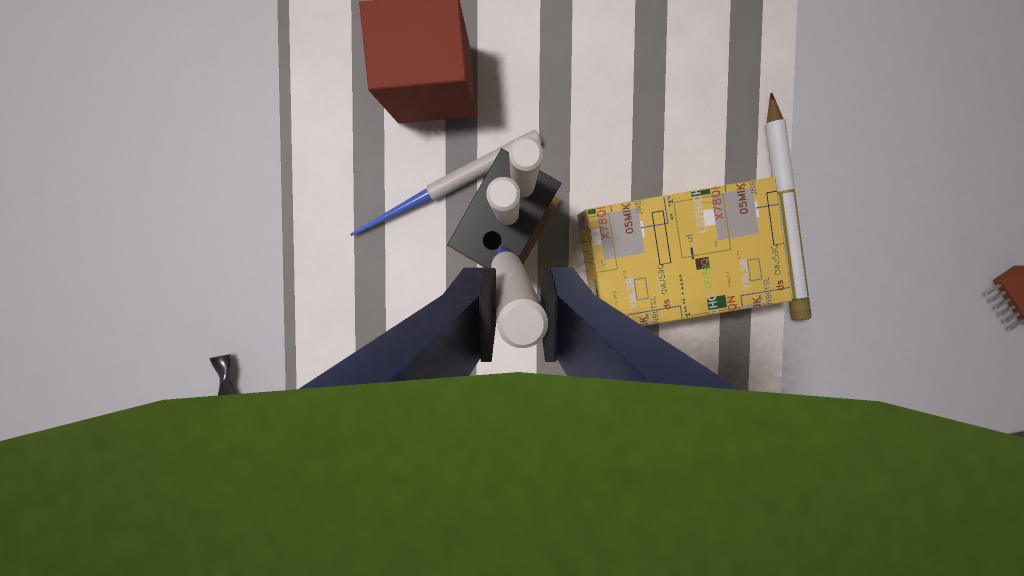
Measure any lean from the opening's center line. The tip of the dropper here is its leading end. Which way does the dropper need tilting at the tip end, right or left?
Right

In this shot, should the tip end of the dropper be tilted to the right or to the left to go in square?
It should be tilted to the right.

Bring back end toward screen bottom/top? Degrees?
Toward screen top, 8°

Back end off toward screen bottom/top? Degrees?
Toward screen bottom, 8°

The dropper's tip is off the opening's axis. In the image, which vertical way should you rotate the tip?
Down

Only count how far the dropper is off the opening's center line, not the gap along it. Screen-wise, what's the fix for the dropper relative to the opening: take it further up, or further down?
Take it further up on the screen.

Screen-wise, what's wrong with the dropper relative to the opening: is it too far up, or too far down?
It's too far down on the screen.

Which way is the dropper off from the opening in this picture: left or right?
right

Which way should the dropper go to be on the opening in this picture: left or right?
left
